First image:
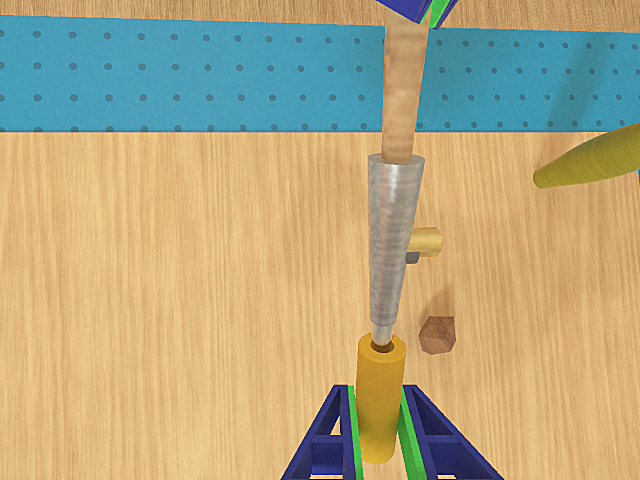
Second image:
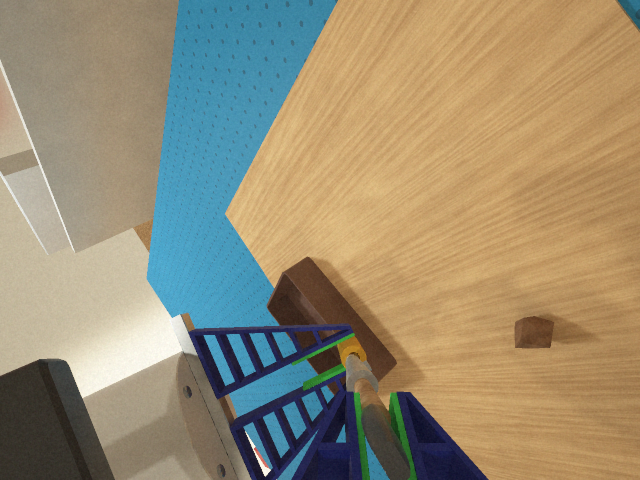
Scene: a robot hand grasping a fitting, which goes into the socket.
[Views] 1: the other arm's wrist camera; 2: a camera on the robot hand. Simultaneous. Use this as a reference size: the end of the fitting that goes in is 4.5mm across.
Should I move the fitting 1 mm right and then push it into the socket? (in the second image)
Yes. It's already straight, so go ahead.
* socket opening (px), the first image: (382,344)
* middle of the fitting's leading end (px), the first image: (381,340)
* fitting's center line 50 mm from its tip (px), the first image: (401,94)
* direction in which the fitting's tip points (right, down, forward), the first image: [0.00, 0.91, 0.41]
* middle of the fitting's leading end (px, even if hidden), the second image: (351,359)
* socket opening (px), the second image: (353,358)
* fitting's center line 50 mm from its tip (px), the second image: (366,397)
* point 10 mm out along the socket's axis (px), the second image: (356,363)
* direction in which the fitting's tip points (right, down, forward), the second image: [0.00, 0.09, 1.00]
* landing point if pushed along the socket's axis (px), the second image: (351,358)
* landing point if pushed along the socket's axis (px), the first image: (380,347)
